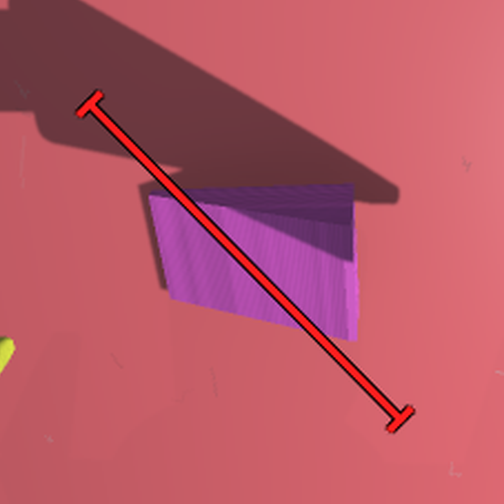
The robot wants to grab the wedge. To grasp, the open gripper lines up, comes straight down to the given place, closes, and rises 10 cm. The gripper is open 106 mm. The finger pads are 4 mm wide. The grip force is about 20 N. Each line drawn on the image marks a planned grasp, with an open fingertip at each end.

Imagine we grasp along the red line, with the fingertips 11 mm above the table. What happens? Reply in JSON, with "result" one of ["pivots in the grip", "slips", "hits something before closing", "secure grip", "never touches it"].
{"result": "slips"}
